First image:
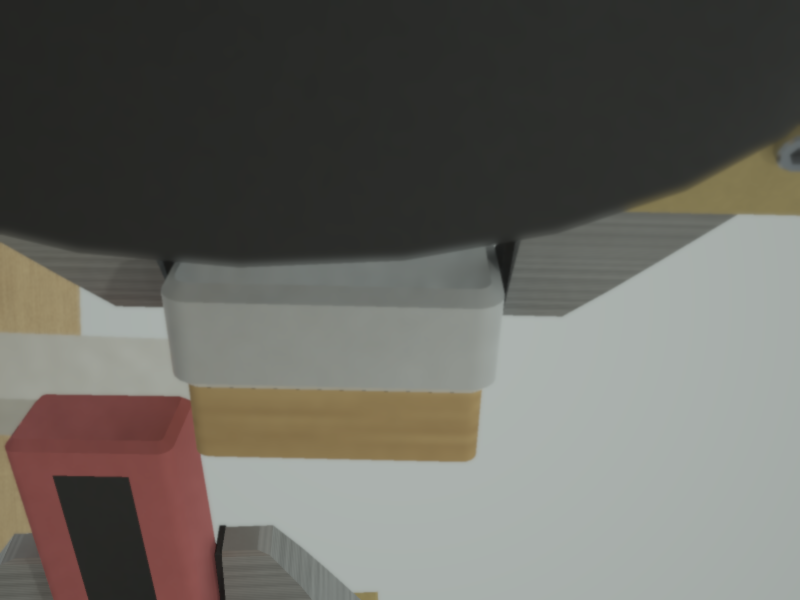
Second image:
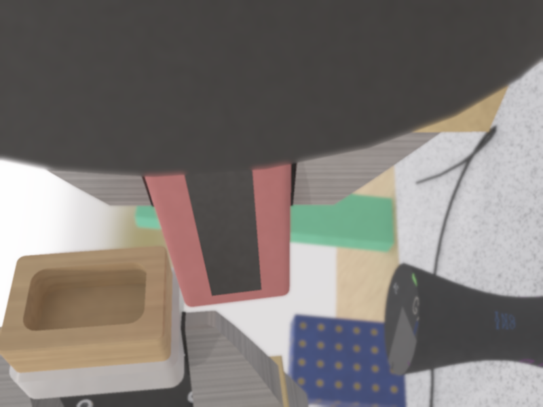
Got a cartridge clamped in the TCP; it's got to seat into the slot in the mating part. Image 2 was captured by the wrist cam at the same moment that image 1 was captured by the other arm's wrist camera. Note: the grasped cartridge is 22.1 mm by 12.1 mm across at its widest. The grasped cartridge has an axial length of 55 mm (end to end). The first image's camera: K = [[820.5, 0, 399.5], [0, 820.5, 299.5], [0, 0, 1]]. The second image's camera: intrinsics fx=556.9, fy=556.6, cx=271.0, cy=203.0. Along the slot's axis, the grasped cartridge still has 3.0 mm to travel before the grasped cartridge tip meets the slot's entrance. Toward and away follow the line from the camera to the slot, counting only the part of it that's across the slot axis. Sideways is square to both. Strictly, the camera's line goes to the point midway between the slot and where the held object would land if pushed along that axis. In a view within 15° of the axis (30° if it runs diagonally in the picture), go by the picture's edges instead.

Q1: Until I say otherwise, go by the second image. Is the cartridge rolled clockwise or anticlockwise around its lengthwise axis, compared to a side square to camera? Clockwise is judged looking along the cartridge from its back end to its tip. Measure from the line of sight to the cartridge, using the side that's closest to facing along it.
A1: Clockwise
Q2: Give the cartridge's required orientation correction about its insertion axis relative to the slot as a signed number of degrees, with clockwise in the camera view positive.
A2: 2°
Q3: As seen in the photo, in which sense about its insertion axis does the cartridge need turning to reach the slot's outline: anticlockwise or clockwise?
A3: clockwise
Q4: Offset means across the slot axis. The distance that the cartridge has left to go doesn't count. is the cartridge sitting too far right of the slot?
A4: yes
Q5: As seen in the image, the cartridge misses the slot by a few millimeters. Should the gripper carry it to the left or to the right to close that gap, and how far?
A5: To the left, 31.0 mm
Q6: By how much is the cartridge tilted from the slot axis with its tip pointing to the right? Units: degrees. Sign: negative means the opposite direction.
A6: 2
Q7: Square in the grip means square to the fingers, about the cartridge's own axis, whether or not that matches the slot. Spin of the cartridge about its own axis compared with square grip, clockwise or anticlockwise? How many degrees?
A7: Anticlockwise, 6°
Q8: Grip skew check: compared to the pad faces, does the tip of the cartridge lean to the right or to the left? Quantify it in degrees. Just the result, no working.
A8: Right, 2°
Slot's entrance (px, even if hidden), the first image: (342, 401)
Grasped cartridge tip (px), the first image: (99, 416)
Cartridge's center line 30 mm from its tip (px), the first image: (138, 575)
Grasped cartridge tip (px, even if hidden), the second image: (236, 279)
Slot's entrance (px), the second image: (86, 295)
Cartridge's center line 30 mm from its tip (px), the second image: (223, 192)
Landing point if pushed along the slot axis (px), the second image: (236, 286)
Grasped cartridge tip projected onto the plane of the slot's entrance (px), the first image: (95, 398)
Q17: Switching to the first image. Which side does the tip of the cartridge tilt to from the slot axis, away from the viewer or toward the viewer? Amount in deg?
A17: Away, 1°
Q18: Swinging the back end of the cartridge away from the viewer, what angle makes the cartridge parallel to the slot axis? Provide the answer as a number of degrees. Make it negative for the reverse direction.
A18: 1
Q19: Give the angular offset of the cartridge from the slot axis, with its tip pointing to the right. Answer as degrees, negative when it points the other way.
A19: -2
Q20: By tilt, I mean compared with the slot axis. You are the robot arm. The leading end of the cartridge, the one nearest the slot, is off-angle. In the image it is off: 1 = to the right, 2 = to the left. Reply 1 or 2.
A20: 2
